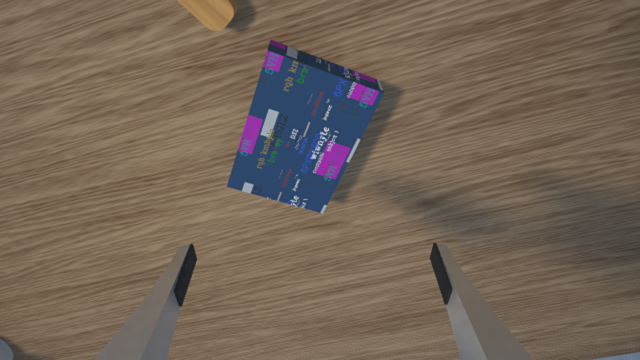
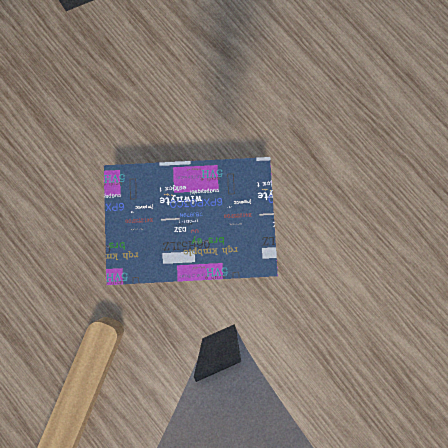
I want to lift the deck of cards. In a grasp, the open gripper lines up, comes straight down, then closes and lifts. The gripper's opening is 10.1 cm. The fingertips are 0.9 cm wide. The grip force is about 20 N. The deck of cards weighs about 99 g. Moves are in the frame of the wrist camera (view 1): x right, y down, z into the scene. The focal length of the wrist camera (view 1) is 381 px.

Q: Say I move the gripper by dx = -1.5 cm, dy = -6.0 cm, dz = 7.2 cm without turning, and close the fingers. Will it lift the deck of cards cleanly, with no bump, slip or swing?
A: Yes.

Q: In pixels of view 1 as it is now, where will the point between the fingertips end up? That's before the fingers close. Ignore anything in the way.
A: (290, 131)

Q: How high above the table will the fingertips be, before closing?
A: 1.2 cm
